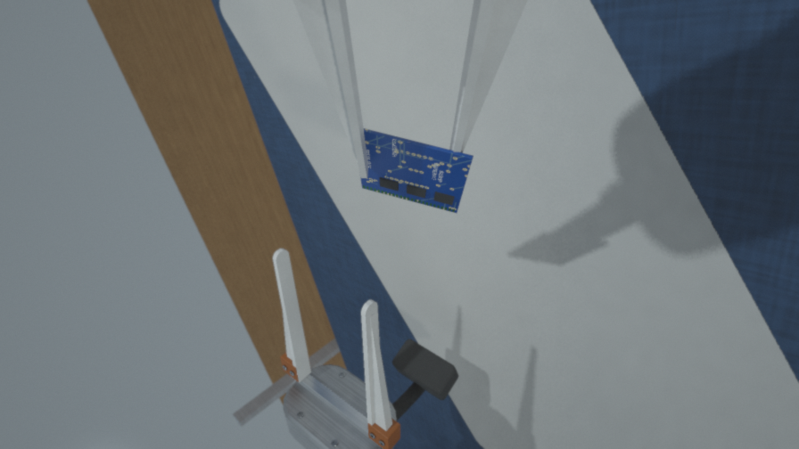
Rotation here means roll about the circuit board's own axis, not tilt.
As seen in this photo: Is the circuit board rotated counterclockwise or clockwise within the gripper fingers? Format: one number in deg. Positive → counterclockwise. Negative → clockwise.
-15

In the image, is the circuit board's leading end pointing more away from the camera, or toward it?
Away
